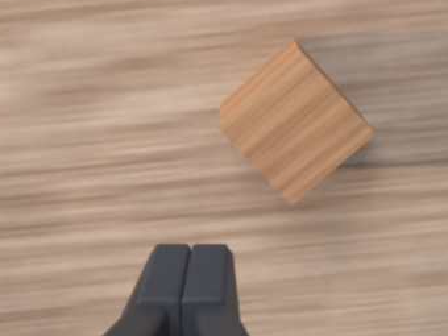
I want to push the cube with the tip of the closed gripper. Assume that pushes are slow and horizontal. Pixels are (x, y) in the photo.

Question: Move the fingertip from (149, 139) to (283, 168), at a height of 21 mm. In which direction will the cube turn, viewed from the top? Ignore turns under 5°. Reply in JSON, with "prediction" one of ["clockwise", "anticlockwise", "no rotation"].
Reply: {"prediction": "anticlockwise"}
